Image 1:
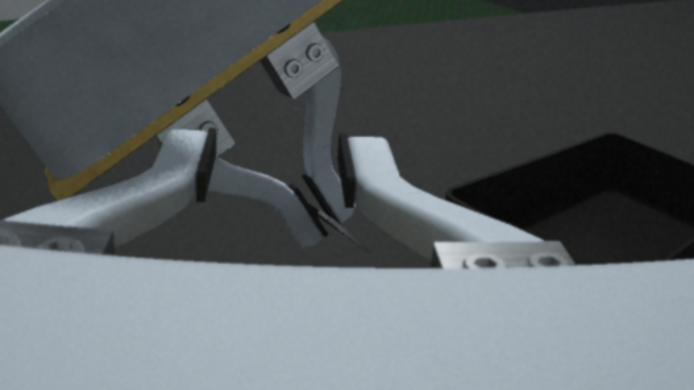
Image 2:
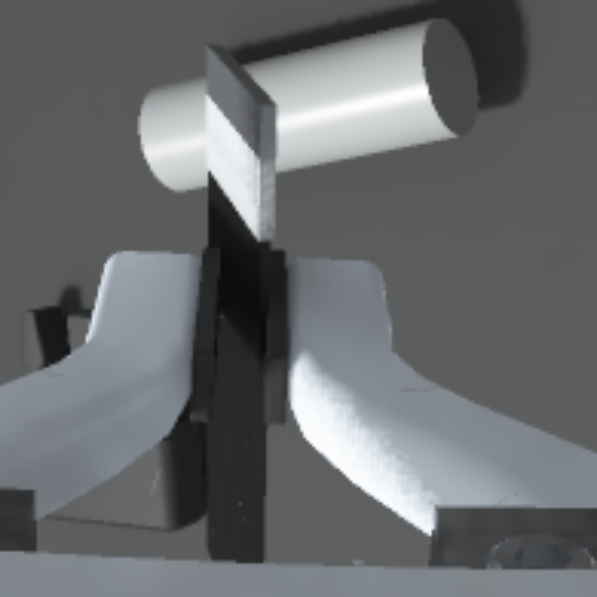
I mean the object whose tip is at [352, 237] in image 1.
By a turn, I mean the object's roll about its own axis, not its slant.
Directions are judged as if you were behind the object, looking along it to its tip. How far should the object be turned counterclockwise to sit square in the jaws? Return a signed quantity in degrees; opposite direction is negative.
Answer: 14
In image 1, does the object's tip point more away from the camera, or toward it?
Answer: toward
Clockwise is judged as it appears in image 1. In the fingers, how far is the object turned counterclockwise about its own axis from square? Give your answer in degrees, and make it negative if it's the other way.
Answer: 14
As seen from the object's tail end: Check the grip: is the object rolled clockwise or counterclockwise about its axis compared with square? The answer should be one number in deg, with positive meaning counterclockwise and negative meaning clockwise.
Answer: -14
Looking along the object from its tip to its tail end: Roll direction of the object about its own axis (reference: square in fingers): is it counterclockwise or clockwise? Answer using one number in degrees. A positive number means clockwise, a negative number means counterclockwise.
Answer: -14
